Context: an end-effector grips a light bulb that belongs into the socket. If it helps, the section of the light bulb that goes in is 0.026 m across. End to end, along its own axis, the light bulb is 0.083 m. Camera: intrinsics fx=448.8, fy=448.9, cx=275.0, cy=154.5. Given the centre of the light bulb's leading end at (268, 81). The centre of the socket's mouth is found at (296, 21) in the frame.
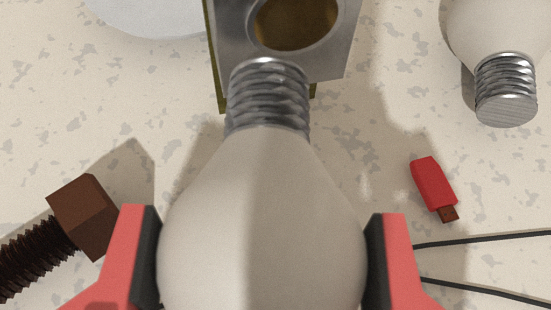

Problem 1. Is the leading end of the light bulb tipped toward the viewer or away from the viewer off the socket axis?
Away

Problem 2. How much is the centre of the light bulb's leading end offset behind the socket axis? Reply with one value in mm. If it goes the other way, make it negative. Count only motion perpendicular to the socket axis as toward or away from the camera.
8.5

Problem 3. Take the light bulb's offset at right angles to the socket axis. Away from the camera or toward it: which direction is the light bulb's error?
Away from the camera.

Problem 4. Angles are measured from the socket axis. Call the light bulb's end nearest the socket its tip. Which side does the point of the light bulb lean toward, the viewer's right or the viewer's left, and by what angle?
The viewer's right, 13°

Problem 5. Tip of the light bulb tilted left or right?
Right
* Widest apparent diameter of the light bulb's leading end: 74 px
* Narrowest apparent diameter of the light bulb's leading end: 47 px
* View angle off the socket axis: 47°
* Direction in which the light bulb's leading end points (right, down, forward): [0.02, -0.86, 0.50]
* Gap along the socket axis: 12.8 mm
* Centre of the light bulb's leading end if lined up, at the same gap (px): (306, 51)
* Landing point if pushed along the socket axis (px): (260, 51)
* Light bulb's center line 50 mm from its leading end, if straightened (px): (308, 228)
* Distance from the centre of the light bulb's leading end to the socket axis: 16.1 mm
